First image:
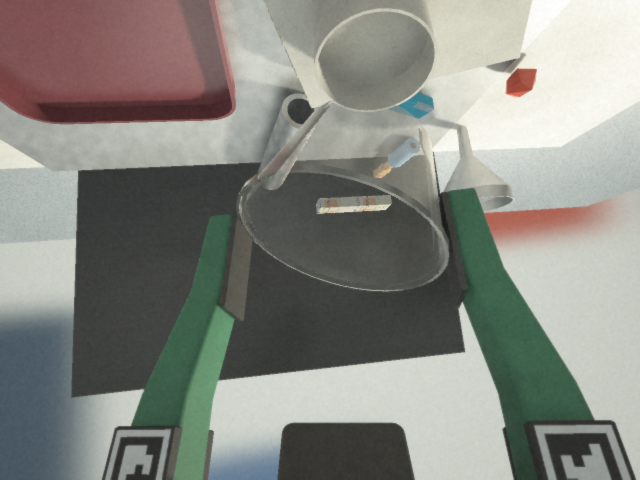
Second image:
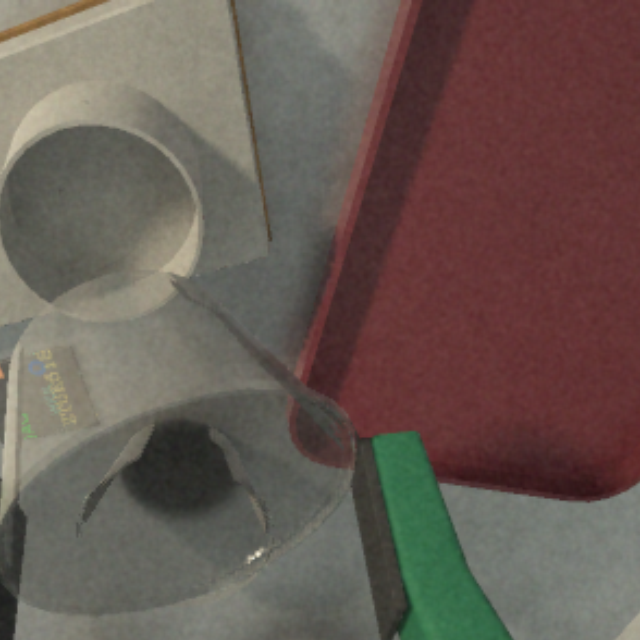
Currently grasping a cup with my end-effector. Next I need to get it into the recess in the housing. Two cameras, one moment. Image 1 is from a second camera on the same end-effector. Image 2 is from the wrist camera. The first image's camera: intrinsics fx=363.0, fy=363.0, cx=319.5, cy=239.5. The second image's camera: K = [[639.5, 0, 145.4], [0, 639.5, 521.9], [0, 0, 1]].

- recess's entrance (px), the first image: (374, 68)
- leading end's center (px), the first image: (365, 150)
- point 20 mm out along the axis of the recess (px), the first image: (378, 100)
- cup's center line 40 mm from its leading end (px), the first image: (339, 233)
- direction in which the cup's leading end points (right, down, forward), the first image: [0.28, -0.84, 0.47]
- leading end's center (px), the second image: (122, 368)
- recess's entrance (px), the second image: (98, 234)
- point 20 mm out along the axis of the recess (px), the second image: (93, 276)
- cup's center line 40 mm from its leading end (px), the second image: (175, 510)
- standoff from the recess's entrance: 50.3 mm
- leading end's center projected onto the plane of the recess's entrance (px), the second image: (129, 249)
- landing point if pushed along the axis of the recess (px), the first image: (357, 60)
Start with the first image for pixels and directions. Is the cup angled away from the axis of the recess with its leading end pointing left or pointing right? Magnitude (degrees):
right, 16°
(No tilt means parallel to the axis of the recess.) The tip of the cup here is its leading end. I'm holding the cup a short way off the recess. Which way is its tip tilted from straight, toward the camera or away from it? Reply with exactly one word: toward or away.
away
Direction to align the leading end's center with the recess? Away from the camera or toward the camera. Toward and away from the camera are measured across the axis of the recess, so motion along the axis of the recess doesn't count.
away
